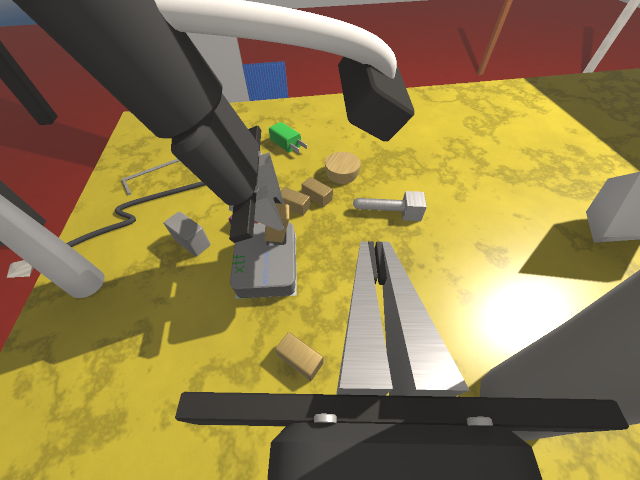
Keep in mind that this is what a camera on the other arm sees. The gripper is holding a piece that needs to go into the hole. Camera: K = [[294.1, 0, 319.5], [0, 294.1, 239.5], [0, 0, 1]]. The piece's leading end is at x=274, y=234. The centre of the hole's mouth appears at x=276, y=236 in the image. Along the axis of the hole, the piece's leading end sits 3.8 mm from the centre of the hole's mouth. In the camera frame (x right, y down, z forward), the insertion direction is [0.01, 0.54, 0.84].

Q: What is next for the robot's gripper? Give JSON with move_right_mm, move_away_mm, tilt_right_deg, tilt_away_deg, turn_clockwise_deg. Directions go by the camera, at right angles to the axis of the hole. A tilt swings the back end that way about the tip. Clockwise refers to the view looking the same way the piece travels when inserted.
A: {"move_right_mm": 1.6, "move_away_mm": -0.5, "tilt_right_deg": -16, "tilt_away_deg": 0, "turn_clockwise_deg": 0}

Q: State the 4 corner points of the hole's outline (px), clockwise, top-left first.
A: x=267, y=229, x=286, y=228, x=286, y=244, x=266, y=245

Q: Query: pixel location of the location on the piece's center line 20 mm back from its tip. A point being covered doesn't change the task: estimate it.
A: x=277, y=220

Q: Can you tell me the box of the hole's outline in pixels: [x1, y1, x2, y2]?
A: [266, 228, 286, 245]

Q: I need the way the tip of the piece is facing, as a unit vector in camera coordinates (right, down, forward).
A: [-0.26, 0.59, 0.76]

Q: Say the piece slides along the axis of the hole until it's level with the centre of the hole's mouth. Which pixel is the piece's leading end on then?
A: x=274, y=236
